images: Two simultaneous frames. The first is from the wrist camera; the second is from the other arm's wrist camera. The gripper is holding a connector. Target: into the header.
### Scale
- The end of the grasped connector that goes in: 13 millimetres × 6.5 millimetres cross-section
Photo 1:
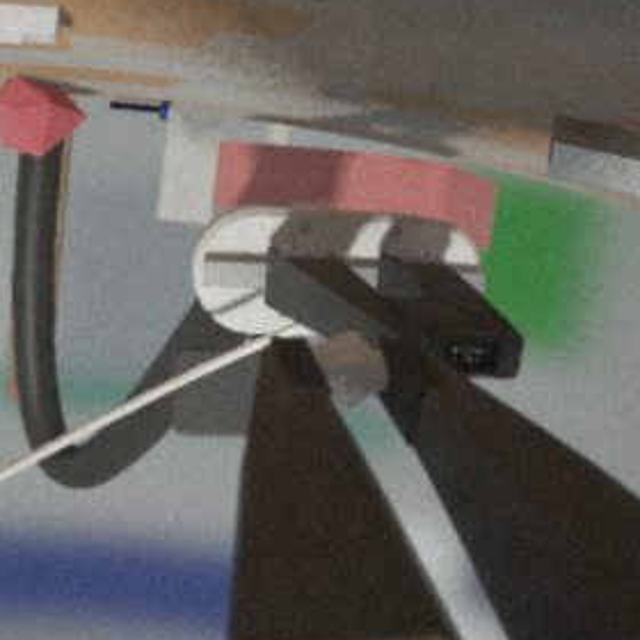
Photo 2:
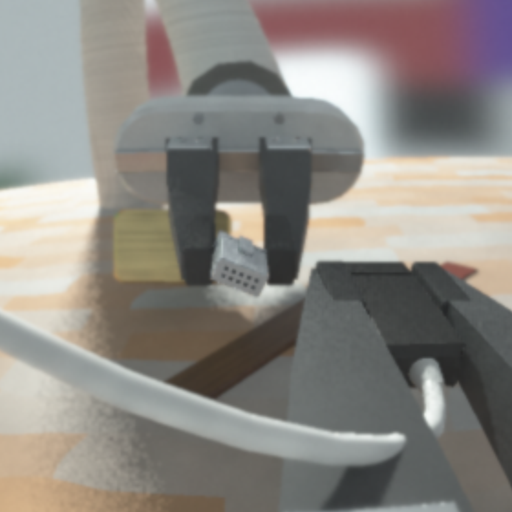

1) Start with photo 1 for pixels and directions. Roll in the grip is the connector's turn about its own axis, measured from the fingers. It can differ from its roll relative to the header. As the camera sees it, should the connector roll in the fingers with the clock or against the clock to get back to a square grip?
with the clock

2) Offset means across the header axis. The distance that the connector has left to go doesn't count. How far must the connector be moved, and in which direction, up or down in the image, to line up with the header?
0.9 mm down

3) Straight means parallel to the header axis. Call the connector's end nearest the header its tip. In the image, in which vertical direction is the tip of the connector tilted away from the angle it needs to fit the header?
Up

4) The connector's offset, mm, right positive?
-32.6 mm

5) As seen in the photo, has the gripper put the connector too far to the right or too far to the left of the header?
It has put it too far to the left.

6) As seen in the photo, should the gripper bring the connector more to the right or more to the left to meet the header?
It should bring it more to the right.

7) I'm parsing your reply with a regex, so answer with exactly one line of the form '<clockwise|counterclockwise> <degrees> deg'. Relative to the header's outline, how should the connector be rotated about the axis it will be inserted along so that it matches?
clockwise 23 deg
